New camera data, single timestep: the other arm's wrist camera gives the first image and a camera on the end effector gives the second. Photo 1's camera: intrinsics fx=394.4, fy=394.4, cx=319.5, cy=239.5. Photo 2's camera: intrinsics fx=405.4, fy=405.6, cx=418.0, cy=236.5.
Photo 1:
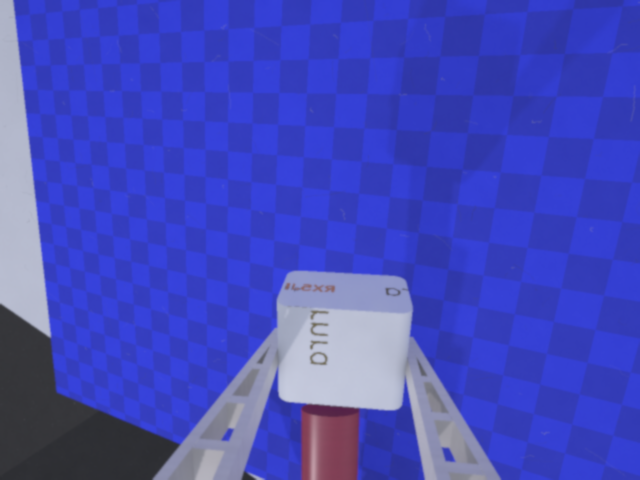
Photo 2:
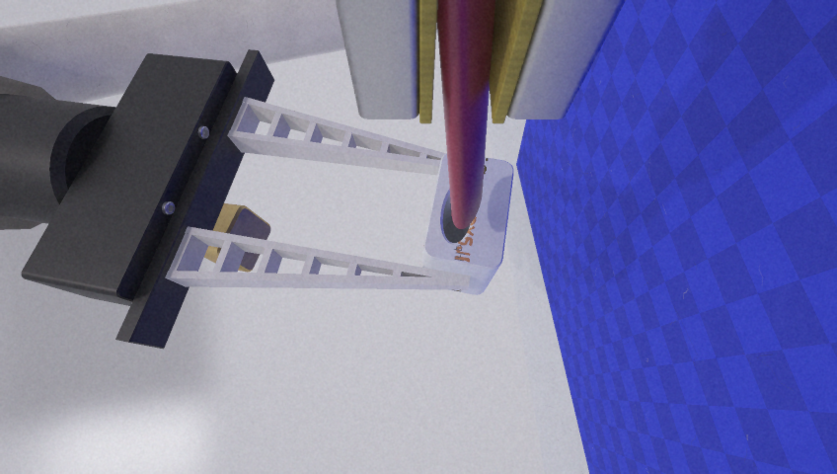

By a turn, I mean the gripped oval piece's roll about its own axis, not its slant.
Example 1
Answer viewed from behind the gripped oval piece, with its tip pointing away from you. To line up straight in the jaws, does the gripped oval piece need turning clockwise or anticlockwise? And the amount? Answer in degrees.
15° anticlockwise
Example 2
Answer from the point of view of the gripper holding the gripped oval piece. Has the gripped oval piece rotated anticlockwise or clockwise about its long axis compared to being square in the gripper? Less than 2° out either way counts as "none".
Clockwise
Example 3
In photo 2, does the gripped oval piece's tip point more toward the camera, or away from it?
Away
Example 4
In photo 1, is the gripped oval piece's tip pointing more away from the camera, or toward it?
Toward
